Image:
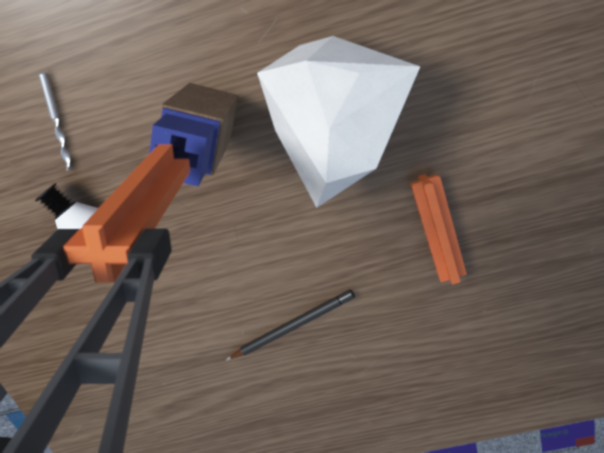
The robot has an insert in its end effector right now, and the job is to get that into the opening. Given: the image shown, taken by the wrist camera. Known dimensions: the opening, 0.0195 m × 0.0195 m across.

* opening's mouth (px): [176, 156]
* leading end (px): [168, 164]
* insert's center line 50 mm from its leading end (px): [130, 213]
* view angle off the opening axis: 23°
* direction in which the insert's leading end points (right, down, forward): [0.00, -0.44, 0.90]
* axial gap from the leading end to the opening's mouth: 14 mm
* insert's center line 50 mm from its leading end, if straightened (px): [130, 213]
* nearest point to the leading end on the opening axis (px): [168, 166]
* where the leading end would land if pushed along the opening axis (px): [176, 154]

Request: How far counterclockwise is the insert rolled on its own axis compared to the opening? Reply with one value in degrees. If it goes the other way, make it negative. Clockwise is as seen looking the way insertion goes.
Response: 14

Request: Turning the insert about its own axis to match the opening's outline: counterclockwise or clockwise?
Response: clockwise

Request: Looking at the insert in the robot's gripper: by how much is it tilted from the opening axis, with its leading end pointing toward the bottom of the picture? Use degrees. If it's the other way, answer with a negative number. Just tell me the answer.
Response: 0

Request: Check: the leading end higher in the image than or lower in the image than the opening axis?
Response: higher

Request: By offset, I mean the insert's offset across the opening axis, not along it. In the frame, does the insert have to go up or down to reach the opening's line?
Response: It has to go down in the frame.
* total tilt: 0°
